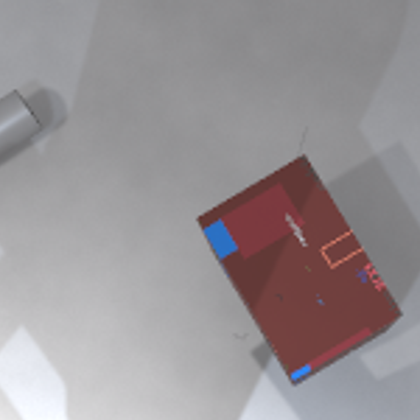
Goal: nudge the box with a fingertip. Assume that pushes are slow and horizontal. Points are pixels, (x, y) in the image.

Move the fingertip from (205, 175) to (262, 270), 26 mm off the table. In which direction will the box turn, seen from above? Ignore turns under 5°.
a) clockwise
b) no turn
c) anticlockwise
c
